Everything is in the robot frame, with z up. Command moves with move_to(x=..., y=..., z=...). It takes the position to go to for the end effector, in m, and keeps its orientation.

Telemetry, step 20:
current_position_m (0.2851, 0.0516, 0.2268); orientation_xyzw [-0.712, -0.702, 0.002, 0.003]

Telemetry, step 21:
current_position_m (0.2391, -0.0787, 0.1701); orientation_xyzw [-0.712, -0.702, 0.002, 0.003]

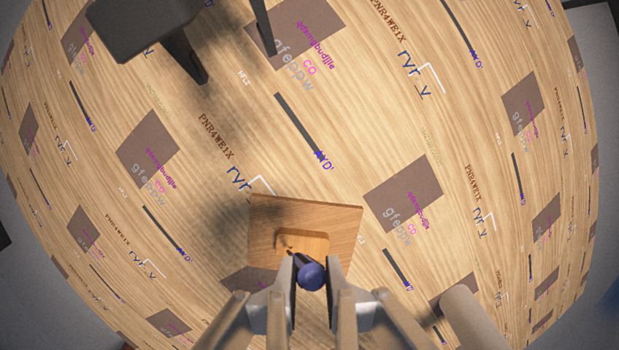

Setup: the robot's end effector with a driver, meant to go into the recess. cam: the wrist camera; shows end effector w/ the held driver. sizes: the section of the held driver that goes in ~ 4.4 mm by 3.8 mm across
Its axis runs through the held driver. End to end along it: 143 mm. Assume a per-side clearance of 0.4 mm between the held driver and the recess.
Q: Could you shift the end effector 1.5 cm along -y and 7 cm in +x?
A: move_to(x=0.3091, y=-0.0937, z=0.1701)
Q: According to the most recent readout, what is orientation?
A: [-0.712, -0.702, 0.002, 0.003]
